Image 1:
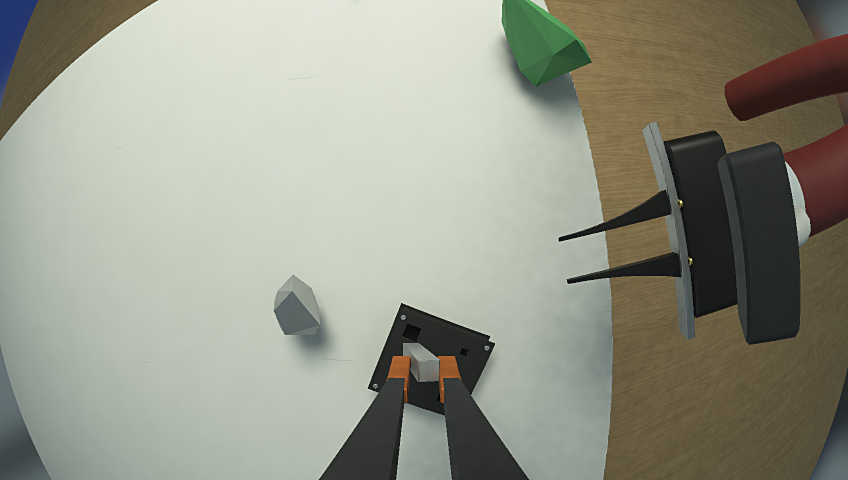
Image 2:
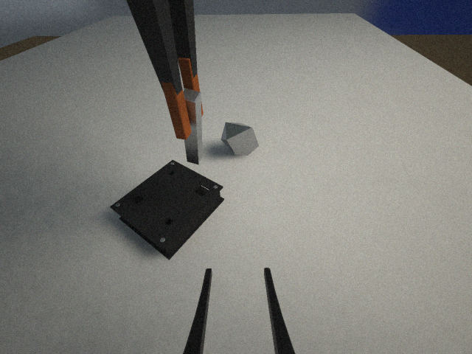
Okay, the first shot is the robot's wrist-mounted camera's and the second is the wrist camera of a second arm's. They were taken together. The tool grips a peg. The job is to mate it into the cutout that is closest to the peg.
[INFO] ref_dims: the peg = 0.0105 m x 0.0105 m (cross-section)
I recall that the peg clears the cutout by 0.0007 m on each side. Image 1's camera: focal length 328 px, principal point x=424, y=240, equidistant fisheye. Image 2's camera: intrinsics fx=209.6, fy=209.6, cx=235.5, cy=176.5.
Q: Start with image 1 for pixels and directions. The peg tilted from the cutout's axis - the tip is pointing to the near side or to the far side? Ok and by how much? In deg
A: far side, 12°
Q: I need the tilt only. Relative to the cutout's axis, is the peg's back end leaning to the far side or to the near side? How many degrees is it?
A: near side, 12°
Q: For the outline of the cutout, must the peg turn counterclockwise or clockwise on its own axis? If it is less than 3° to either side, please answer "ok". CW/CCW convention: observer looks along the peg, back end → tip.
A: clockwise
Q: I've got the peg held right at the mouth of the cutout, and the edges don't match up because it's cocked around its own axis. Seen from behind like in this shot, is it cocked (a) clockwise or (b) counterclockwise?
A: b
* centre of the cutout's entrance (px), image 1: x=411, y=333
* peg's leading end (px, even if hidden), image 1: x=410, y=350
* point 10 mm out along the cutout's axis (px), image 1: x=411, y=336
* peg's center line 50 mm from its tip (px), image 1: x=423, y=364
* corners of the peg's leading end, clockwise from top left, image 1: x=403, y=344, x=417, y=343, x=417, y=357, x=403, y=357
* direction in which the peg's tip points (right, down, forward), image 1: [-0.17, 0.18, 0.97]
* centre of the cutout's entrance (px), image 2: x=201, y=190
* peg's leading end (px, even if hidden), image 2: x=194, y=159
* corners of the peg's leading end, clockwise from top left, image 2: x=191, y=153, x=201, y=156, x=198, y=164, x=188, y=161
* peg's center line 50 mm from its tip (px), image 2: x=191, y=115
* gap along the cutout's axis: 44 mm
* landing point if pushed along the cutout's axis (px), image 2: x=201, y=190
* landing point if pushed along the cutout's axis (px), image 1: x=412, y=332
